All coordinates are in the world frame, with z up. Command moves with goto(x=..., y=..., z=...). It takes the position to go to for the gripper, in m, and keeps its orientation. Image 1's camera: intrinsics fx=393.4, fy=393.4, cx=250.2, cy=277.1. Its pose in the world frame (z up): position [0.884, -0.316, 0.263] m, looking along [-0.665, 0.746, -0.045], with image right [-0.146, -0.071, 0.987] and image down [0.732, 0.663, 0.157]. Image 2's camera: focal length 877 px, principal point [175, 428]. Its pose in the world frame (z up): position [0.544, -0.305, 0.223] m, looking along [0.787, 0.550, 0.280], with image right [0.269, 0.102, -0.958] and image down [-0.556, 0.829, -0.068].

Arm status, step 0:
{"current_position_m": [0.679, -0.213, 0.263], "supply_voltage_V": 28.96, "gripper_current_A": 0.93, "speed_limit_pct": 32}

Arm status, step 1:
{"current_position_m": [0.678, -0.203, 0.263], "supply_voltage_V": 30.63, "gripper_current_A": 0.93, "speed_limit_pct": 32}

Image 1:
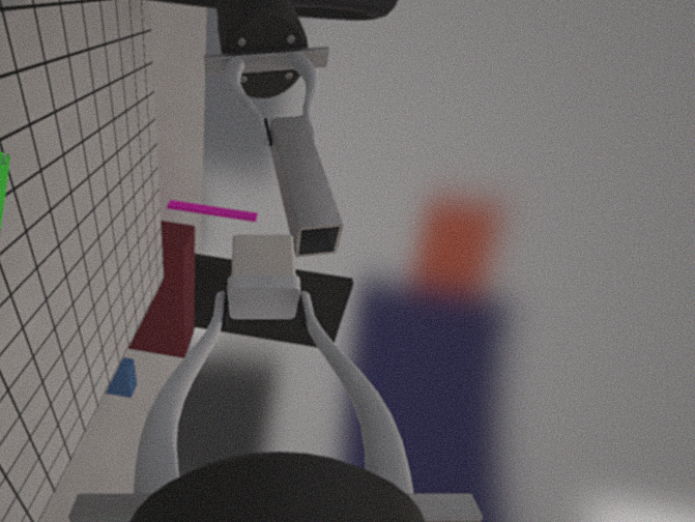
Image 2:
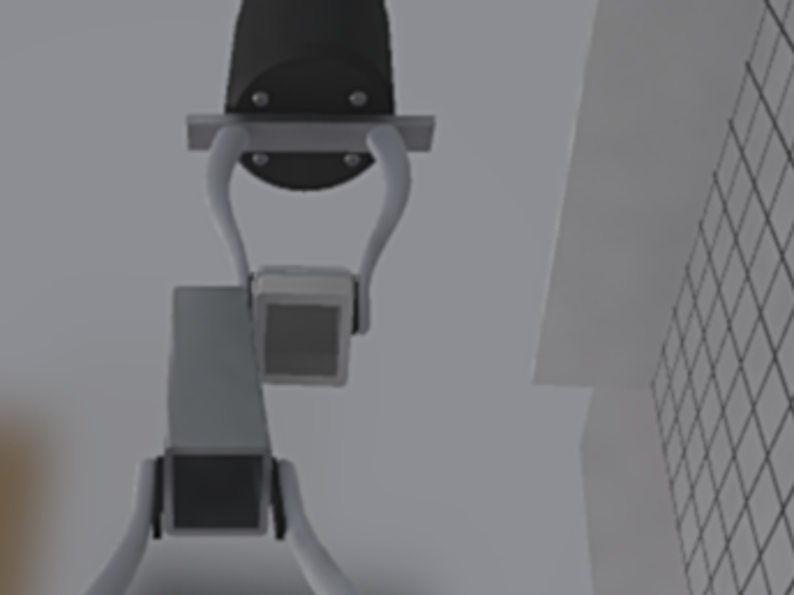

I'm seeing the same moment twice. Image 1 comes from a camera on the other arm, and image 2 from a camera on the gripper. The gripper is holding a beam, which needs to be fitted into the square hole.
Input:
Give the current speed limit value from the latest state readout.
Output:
32%
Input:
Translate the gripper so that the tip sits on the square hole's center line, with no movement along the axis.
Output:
goto(x=0.681, y=-0.196, z=0.238)
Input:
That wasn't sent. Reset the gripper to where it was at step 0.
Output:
goto(x=0.679, y=-0.213, z=0.263)
